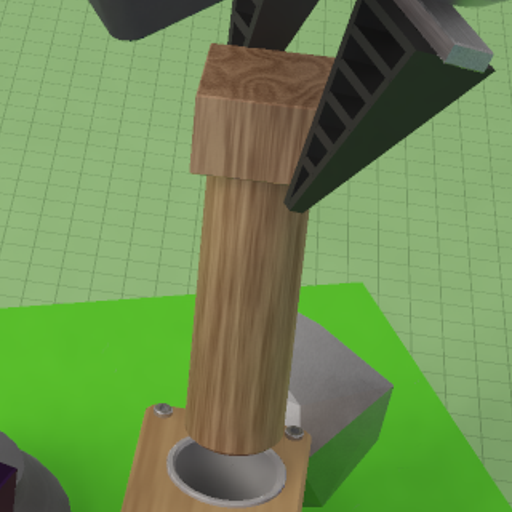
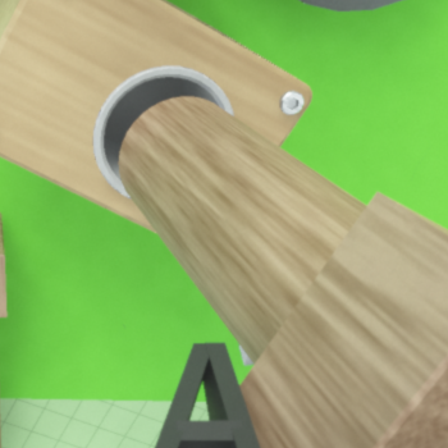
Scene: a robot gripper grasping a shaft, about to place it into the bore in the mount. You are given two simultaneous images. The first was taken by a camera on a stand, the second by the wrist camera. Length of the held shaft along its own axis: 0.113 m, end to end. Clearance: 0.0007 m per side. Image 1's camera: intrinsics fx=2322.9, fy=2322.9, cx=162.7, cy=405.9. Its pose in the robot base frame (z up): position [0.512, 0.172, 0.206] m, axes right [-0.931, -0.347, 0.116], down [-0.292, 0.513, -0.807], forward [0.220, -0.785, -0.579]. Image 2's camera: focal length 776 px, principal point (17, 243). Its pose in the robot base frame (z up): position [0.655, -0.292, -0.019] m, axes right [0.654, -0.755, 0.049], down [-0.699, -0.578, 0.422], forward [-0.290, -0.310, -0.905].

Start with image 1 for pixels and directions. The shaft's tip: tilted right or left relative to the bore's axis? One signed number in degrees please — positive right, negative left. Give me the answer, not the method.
3
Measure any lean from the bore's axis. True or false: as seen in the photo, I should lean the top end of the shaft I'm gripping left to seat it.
False
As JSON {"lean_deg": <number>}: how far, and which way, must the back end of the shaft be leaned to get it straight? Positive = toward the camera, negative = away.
{"lean_deg": 3}
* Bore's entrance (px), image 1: (227, 466)
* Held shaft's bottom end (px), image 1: (233, 432)
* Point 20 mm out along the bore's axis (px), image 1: (236, 412)
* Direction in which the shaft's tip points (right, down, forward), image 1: [-0.07, 0.85, 0.53]
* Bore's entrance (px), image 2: (164, 138)
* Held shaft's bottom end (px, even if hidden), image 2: (177, 155)
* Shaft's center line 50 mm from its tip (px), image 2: (265, 240)
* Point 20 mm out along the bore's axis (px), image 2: (184, 165)
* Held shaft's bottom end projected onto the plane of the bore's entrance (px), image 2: (165, 140)
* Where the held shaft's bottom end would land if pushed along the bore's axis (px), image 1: (227, 466)
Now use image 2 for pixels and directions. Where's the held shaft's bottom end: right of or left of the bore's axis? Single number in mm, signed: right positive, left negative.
0
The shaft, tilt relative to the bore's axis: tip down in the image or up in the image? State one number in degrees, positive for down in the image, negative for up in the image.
1
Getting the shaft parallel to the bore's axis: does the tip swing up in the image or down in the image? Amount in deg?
Up, 1°
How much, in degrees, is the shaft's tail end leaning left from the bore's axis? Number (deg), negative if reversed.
-5
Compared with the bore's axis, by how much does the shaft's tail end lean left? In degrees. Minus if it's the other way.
-5
